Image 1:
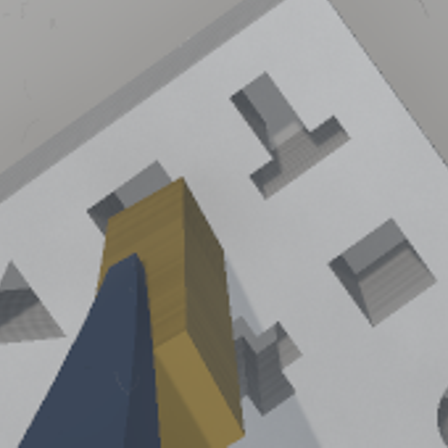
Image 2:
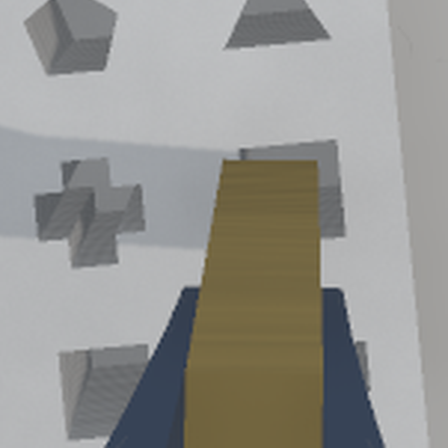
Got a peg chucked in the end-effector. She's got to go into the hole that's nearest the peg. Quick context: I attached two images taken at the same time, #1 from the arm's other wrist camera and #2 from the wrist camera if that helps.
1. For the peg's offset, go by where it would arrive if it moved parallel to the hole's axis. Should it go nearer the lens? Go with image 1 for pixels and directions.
Yes

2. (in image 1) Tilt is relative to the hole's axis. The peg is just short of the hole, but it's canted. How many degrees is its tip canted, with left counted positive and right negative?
+1.6°

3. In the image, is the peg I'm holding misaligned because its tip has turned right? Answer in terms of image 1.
No

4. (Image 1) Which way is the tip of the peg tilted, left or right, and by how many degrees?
Left, 1.6 degrees

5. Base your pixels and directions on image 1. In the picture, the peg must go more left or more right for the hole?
More left

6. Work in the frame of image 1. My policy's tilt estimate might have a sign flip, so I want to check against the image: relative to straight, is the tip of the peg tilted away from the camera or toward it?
The tip is tilted away from the camera.

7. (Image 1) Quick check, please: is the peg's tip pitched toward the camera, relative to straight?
No

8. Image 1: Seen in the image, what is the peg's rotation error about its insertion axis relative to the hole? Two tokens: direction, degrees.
clockwise 6.5
